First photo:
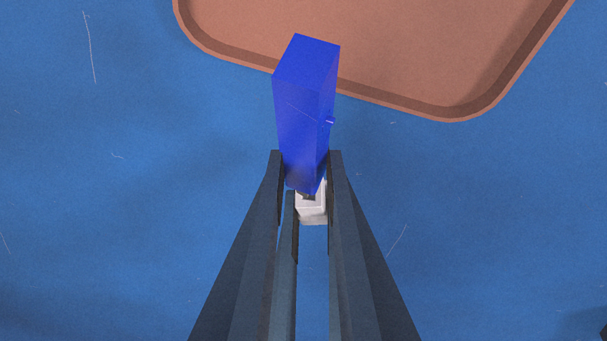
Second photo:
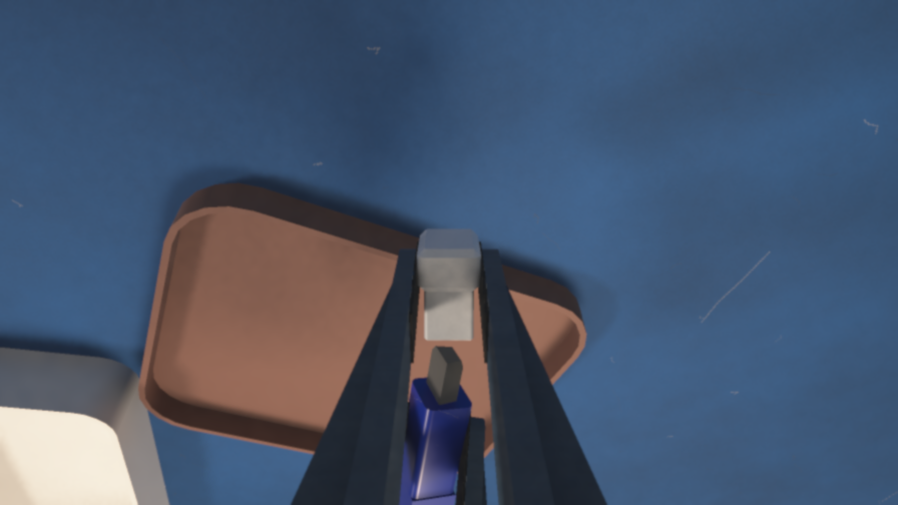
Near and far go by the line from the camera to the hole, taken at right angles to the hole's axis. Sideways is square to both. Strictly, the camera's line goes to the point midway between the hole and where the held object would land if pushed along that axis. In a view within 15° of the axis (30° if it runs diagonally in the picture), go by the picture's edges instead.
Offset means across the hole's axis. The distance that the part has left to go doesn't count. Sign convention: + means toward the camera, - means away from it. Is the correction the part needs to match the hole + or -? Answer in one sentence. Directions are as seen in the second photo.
The correction is -.
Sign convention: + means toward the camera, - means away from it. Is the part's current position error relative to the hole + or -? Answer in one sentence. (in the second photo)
The error is +.
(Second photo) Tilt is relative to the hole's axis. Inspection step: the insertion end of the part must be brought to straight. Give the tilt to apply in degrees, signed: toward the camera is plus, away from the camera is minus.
-2.9°
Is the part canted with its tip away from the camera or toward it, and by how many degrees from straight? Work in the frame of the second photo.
Tip toward the camera, 2.9°
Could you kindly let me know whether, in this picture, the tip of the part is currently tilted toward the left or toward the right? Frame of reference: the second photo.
The tip is tilted toward the right.
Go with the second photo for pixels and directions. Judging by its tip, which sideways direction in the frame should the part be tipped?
Left
